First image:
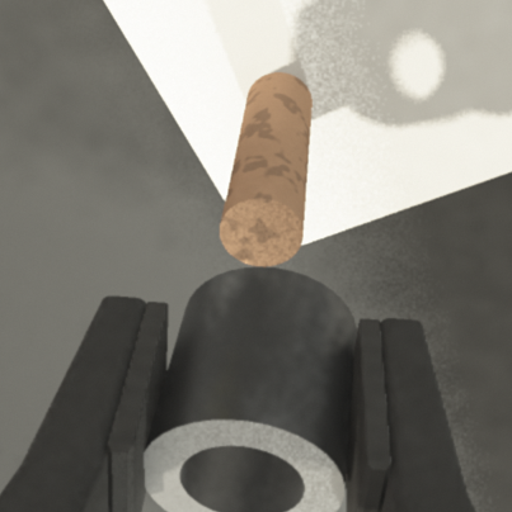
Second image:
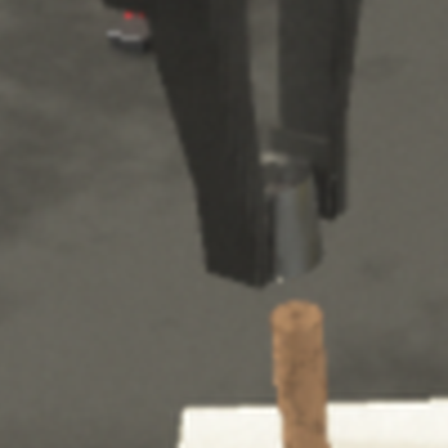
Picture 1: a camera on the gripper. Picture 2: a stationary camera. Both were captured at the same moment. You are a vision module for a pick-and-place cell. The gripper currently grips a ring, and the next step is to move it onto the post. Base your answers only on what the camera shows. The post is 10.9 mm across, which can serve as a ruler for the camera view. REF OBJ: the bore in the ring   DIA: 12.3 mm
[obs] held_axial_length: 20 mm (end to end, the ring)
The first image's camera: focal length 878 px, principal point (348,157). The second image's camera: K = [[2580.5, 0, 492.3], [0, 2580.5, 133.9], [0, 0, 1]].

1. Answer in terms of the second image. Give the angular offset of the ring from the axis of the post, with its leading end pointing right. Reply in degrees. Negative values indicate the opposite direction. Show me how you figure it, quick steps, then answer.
Leading end at (277,260)
20 mm back along its center line: (264,176)
If it were straight, that would be at (270,180)
The difference has a component of 5.6 px left
At about 4.82 px/mm, that's 5.6 / 4.82 = 1.2 mm
Its back end leans asin(1.2 / 20) = 3° that way, so its leading end points right
Answer: +3
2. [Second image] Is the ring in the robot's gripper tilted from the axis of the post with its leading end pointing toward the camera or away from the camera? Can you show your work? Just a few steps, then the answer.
Leading end at (277,260)
20 mm back along its center line: (264,176)
If it were straight, that would be at (270,180)
The difference has a component of 5.6 px away from the camera
At about 2.52 px/mm, that's 5.6 / 2.52 = 2.2 mm
Its back end leans asin(2.2 / 20) = 6° that way, so its leading end points toward the camera
Answer: Toward
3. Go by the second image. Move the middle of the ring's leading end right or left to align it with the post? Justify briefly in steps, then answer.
Leading end at (277,260), post at (296,316)
Gap along the axis ≈ 15.3 mm
Pushed straight on, it lands at (281,319)
Its miss has a component of 14.7 px left
Scale that way ≈ 4.66 px/mm
Offset = 14.7 / 4.66 = 3.2 mm
Answer: Right
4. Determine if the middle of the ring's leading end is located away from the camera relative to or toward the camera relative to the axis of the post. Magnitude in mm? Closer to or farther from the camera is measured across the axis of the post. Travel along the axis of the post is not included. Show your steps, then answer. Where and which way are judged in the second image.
The second image: leading end at (277,260), post at (296,316)
The first image: leading end at (270,327), post at (261,233)
Let g be the gap along the axis, d the offset away from the second image's camera, and s the offset to the right in the second image
s ≈ -3.1 mm
In the second image it looks 12.1 mm out along the axis: 0.82 g + 0.57 d = 12.1
In the first image it looks 2.5 mm across the axis (right is positive): -0.8 d - 0.6 s = 2.5
Solving: g = 15.3 mm, d = -0.8 mm
Answer: Toward, 0.8 mm
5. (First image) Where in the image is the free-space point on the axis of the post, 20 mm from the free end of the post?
(246,340)
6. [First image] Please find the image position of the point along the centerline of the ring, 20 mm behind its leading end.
(242,481)
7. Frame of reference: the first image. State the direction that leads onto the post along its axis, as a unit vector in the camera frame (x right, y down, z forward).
[0.00, -0.52, 0.86]
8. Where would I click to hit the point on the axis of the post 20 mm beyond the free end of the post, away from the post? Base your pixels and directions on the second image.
(290,238)
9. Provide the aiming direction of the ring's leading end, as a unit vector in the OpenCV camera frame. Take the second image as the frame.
[0.09, 0.90, 0.42]
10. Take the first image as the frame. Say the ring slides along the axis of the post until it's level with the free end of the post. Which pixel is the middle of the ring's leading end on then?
(279,248)
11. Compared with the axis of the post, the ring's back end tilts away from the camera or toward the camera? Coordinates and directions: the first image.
Away
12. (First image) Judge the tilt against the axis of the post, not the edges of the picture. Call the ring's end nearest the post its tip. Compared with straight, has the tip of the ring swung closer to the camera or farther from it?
closer
